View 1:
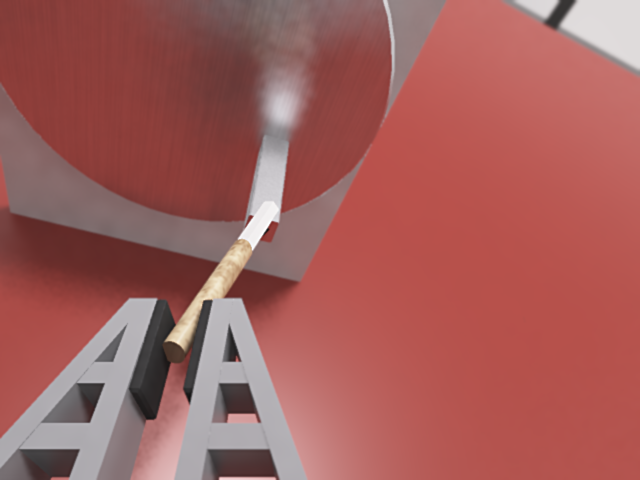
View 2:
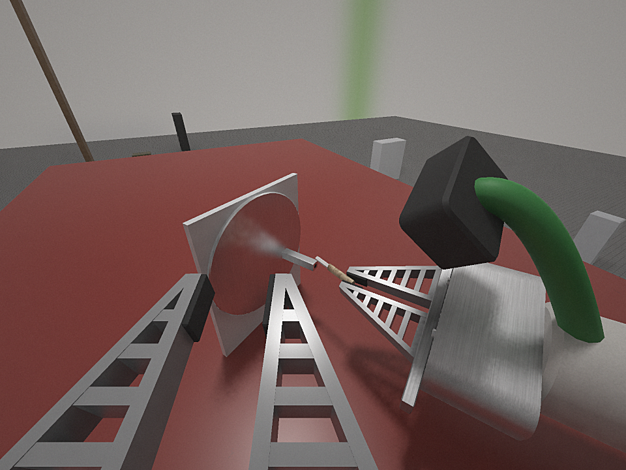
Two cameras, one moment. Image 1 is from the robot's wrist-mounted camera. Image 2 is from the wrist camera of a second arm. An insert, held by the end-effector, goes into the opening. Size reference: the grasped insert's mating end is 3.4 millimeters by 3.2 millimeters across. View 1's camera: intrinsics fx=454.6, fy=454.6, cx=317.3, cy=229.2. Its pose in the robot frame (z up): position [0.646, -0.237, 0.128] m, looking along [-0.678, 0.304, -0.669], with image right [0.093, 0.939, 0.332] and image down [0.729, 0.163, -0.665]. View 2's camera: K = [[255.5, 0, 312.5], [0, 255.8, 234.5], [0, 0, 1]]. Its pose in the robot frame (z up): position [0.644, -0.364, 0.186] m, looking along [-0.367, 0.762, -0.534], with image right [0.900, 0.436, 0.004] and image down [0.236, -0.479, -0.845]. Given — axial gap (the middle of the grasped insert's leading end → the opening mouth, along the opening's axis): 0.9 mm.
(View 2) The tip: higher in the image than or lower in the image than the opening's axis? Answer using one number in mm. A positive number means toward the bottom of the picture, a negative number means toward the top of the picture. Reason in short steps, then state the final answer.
Tip at [316, 258], opening at [315, 265]
Gap along the axis ≈ 0.9 mm
Pushed straight in, it lands at [315, 257]
Its miss has a component of 7.8 px toward the top of the picture
Scale that way ≈ 1.27 px/mm
Offset = 7.8 / 1.27 = 6.1 mm
Answer: -6.1
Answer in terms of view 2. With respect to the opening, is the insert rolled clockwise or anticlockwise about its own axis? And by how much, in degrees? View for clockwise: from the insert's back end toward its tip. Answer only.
clockwise, 2°
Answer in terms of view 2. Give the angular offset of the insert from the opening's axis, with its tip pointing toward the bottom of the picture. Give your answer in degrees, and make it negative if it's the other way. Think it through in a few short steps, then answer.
Tip at [316, 258]
30 mm back along its center line: [344, 278]
If it were straight, that would be at [351, 271]
The difference has a component of 8.5 px toward the bottom of the picture
At about 1.4 px/mm, that's 8.5 / 1.4 = 6.1 mm
Its back end leans asin(6.1 / 30) = 12° that way, so its tip points toward the top of the picture
Answer: -12
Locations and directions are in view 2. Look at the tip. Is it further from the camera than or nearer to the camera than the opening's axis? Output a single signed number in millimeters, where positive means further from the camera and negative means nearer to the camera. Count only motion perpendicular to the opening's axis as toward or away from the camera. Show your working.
View 2: tip at [316, 258], opening at [315, 265]
View 1: tip at [270, 207], opening at [260, 229]
Let g be the gap along the axis, d the offset away from view 2's camera, and s the offset downward in view 2
s ≈ -6.2 mm
In view 2 it looks -1.4 mm out along the axis: 0.91 g + 0.41 d + 0.01 s = -1.4
In view 1 it looks 1.4 mm across the axis (right is positive): 0.63 d - 0.77 s = 1.4
Solving: g = 0.9 mm, d = -5.4 mm
Answer: -5.4
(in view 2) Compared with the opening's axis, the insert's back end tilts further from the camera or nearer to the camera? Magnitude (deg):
nearer, 13°
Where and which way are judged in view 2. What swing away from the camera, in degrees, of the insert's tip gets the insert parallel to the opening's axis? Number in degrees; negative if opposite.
-13
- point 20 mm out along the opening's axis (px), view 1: [248, 302]
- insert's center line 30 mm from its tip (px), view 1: [200, 311]
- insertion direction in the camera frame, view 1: [0.03, -0.70, 0.71]
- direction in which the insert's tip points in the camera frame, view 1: [0.30, -0.60, 0.74]
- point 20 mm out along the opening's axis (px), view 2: [337, 275]
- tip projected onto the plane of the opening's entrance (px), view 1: [271, 204]
